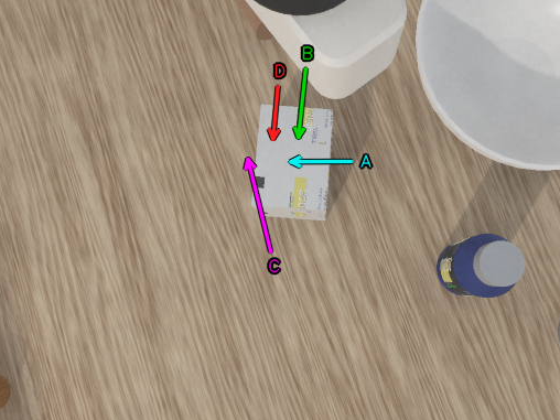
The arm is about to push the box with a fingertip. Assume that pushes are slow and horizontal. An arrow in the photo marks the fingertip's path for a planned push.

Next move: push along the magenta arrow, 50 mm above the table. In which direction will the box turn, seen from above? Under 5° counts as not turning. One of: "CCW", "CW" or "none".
CW
